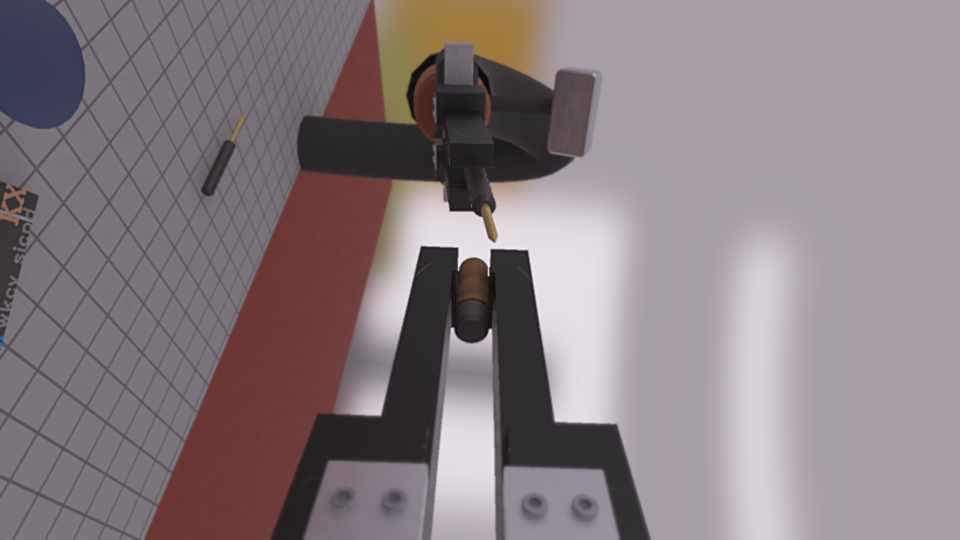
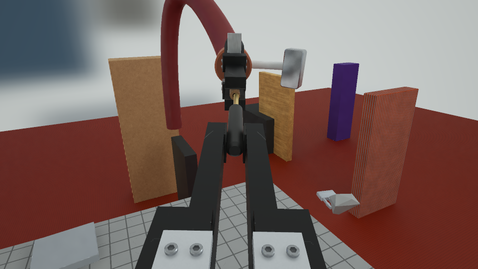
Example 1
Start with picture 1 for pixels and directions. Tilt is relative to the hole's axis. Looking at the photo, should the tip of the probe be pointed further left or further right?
It should be pointed further left.
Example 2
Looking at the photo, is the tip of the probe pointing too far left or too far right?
It's pointing too far right.
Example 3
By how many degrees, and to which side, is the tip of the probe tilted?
6.1° to the right
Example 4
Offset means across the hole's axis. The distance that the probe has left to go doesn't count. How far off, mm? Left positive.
-7.7 mm
